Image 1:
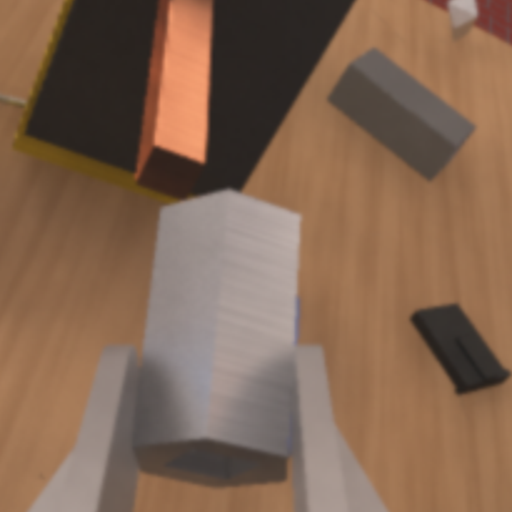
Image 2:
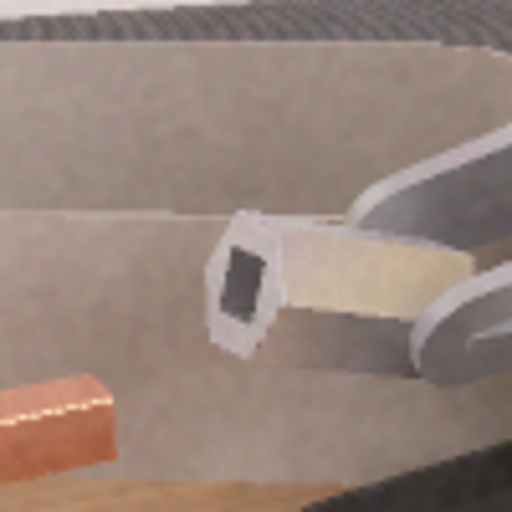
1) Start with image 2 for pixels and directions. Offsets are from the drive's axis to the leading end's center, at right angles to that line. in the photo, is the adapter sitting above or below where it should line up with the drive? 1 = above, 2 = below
1

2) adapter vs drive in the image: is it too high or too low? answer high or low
high

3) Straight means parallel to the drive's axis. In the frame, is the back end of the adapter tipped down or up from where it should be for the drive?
down

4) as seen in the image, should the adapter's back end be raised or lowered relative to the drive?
it should be raised.

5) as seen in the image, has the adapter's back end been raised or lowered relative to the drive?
it's been lowered.

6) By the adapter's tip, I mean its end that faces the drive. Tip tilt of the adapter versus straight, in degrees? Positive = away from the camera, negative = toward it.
-11°
